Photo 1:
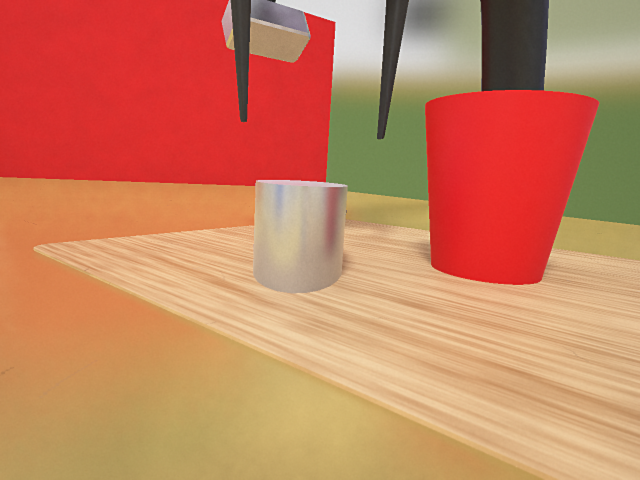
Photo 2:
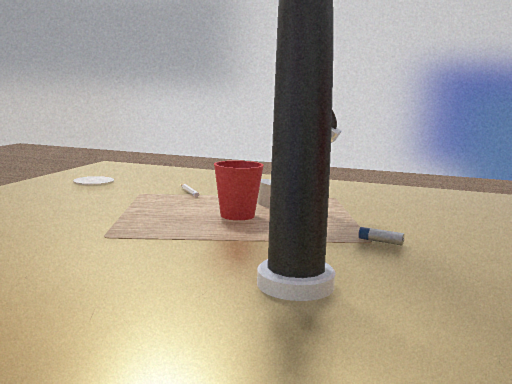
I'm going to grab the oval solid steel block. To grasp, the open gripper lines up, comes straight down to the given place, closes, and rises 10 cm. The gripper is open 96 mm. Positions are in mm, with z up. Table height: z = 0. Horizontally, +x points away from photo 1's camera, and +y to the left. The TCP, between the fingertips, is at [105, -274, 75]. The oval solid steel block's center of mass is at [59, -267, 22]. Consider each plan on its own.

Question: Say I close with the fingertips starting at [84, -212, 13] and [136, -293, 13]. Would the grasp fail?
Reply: Yes

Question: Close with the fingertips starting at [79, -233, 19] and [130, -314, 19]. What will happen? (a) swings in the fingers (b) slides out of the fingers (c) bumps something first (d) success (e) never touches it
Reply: b

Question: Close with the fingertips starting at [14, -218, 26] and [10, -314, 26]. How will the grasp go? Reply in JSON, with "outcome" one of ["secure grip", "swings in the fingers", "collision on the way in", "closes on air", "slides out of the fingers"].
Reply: {"outcome": "slides out of the fingers"}
